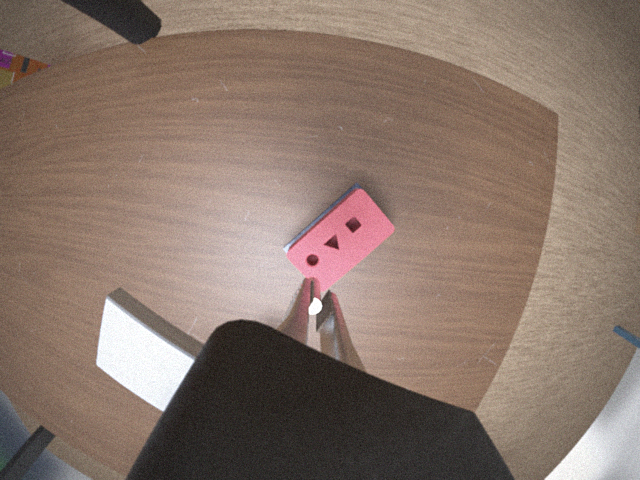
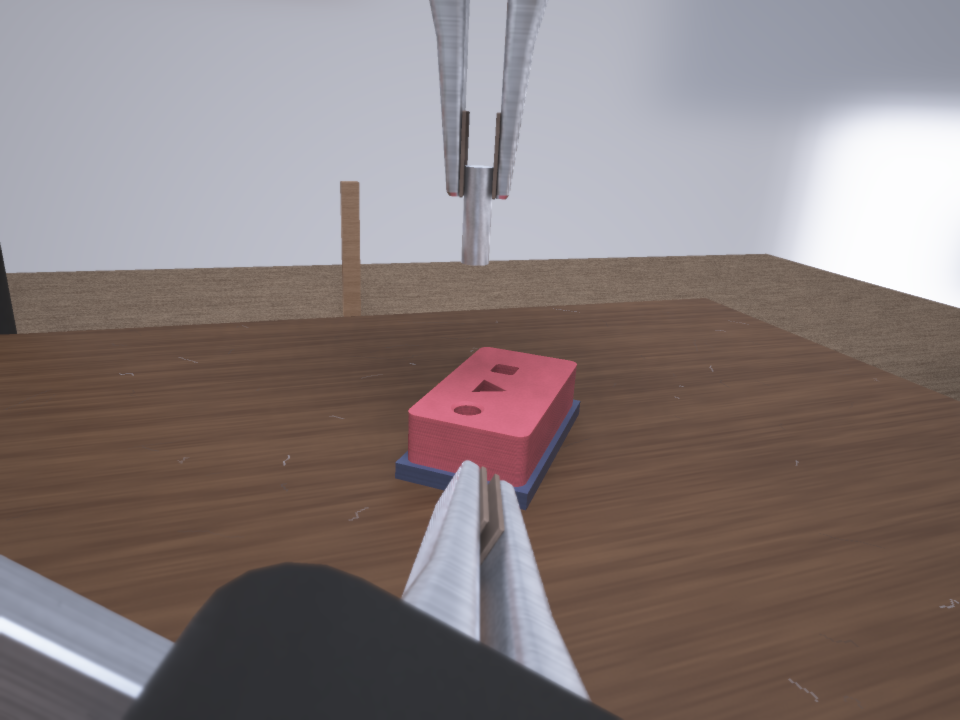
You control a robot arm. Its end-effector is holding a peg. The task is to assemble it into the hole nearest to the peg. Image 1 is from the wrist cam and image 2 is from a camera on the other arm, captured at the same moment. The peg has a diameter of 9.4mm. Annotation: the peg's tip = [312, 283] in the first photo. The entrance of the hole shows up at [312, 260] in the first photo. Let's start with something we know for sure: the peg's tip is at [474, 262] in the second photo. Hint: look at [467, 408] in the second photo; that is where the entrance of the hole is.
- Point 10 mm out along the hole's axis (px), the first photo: [312, 264]
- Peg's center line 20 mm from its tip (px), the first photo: [312, 296]
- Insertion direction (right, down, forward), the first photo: [-0.01, -0.21, 0.98]
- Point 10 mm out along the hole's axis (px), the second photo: [468, 383]
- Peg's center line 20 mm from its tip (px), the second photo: [477, 203]
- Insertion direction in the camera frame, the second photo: [-0.05, 0.94, 0.35]
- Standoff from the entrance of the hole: 54.3 mm
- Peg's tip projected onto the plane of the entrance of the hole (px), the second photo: [467, 407]
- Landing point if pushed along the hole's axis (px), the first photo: [313, 259]
